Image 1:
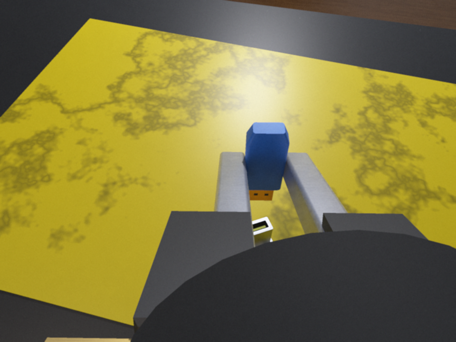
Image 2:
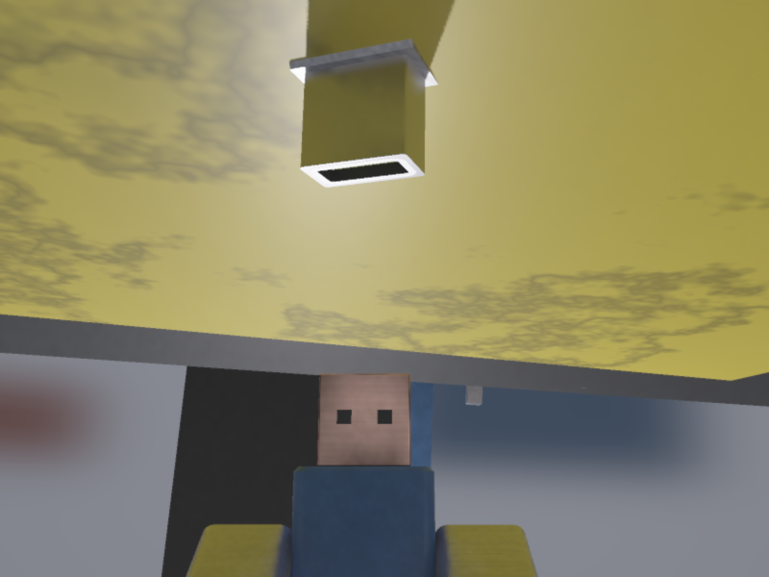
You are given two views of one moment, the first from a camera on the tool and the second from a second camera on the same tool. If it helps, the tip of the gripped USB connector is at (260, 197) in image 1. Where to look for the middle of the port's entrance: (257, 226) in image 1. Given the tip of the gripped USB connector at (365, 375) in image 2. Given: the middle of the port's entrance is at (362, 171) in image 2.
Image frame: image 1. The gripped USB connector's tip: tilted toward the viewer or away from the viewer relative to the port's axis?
away
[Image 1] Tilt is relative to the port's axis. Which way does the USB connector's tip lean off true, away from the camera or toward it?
Away
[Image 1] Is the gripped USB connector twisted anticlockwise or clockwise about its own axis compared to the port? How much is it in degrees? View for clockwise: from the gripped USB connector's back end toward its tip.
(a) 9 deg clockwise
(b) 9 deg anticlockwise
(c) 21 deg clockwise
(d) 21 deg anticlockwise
c
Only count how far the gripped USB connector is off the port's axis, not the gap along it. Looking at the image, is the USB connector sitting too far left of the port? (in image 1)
Yes
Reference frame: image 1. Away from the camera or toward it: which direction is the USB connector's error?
Toward the camera.
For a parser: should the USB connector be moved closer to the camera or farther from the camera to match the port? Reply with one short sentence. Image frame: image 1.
It should be moved farther from the camera.
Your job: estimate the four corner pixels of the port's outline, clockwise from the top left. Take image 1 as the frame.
(245, 226), (265, 220), (269, 227), (249, 233)
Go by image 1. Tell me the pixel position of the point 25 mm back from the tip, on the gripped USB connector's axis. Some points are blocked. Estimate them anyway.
(264, 166)
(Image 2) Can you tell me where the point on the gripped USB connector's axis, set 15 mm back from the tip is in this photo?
(364, 491)
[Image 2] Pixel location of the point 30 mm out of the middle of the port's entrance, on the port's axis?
(357, 381)
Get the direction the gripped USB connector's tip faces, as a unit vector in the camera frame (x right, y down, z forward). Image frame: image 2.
[0.00, -0.96, 0.27]
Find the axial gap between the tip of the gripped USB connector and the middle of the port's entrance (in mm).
29
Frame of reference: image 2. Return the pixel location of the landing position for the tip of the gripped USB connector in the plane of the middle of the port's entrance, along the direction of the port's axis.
(370, 169)
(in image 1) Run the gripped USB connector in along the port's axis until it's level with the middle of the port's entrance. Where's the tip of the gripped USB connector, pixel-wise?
(255, 228)
